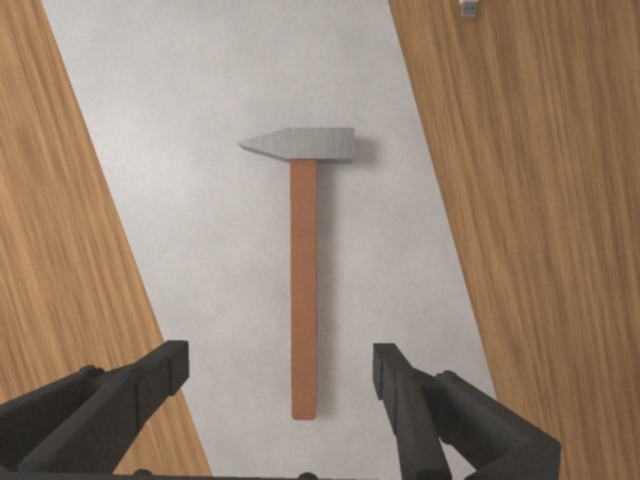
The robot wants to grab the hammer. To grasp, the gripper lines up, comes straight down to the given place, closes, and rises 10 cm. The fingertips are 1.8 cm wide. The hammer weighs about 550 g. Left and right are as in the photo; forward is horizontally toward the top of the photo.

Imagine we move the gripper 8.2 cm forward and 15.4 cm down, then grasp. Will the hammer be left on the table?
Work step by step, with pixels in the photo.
Open fingertips: (259, 200) and (347, 201)
Their height above the table: 0.8 cm
Way in: clear.
The fingers overlap it by 1.2 cm from their tips.
Width at the pads: 2.4 cm
Once gripped, the pads press on it head-on.
Weight: about 550 g
Center of mass: (307, 167), 3.1 cm horizontally from the middle of where it's gripped
The pads can hold that.
Answer: No.

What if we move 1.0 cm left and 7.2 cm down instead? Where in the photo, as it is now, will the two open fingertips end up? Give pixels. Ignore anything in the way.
(222, 309) and (341, 310)

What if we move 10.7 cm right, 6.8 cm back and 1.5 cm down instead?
(404, 467) and (567, 470)
